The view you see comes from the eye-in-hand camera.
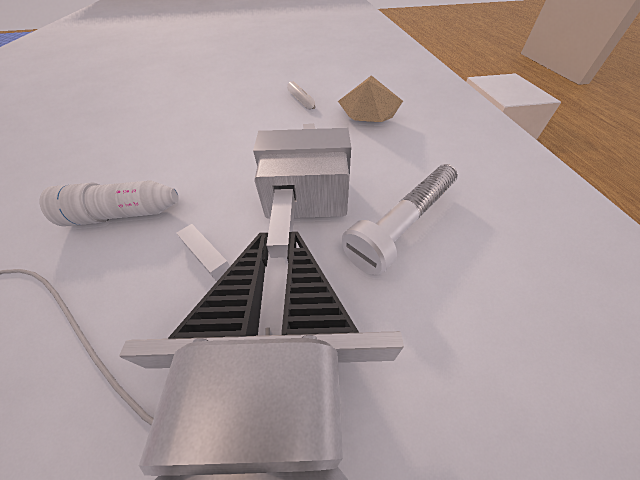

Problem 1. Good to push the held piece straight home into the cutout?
Yes. It's lined up and straight, so push it straight in.

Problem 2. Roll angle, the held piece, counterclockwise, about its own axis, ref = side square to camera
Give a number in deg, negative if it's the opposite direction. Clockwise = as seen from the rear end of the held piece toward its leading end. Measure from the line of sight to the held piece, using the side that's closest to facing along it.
13

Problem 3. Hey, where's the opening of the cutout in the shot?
(285, 193)

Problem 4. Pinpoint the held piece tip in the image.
(285, 196)

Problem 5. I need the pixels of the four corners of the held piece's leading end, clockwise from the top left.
(274, 189), (292, 188), (294, 202), (277, 202)

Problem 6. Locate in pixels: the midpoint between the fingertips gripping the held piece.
(279, 236)

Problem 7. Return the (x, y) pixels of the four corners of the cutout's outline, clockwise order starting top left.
(273, 186), (293, 185), (296, 201), (276, 201)

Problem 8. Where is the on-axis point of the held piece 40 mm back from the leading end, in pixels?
(279, 249)

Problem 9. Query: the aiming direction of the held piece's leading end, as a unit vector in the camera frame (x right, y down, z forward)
[-0.02, -0.78, 0.63]

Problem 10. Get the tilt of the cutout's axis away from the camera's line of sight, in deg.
41°

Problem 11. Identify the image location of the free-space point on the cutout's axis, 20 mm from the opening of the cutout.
(282, 218)

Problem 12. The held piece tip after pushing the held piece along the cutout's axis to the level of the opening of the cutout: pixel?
(285, 194)
